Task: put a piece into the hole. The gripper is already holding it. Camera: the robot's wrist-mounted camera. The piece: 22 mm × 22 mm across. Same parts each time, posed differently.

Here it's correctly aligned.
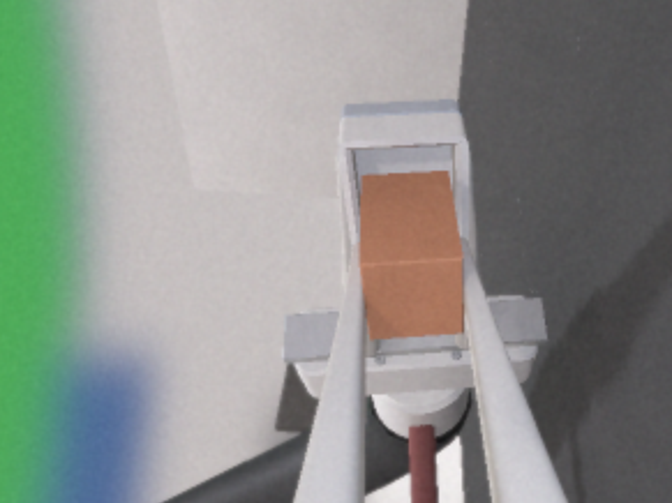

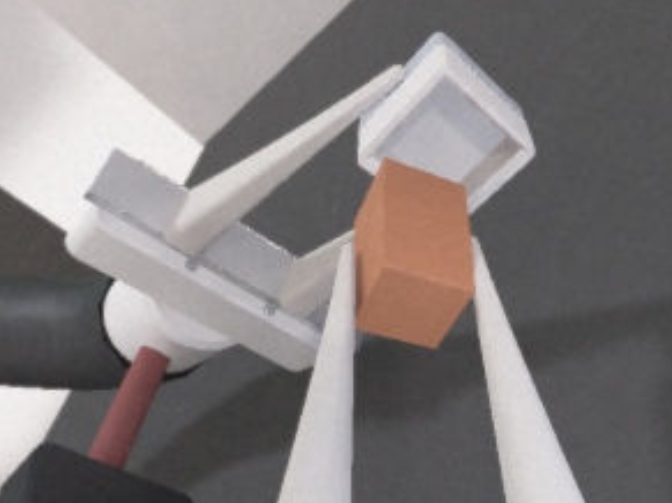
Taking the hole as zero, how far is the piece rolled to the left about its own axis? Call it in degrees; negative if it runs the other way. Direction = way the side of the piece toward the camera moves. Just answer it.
19
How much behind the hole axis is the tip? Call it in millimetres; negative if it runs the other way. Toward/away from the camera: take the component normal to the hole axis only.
10.7
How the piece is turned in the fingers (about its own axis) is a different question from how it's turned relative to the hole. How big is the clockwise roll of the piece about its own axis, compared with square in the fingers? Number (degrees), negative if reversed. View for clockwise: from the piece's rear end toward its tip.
26
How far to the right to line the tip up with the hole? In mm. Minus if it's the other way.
11.0
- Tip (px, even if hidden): (408, 202)
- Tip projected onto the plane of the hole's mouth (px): (408, 196)

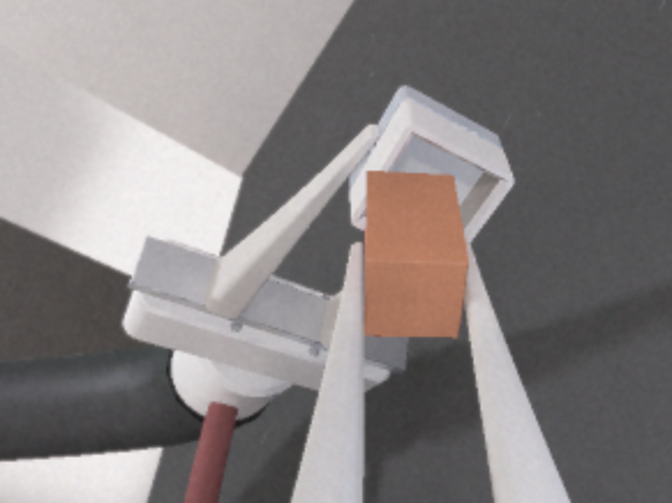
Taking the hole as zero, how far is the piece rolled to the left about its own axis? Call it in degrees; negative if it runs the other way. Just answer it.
26
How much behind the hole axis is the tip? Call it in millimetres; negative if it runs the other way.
-0.8
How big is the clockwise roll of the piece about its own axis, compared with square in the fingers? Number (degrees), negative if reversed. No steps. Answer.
7
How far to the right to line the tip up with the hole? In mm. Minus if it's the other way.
6.8
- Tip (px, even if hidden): (407, 209)
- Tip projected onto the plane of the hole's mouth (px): (407, 203)

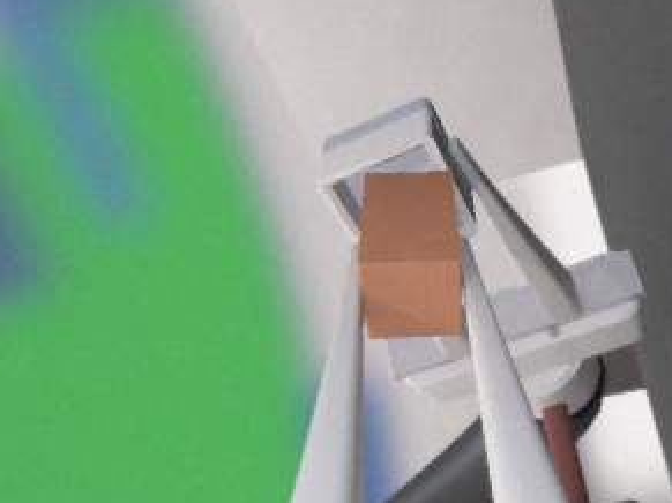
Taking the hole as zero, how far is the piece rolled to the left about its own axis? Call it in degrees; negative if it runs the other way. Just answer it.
-22
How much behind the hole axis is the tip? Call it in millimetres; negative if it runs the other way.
-2.2
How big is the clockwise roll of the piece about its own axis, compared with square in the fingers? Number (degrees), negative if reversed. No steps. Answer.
0
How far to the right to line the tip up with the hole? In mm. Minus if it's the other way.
-3.1
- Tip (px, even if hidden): (411, 208)
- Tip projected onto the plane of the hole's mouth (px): (411, 203)
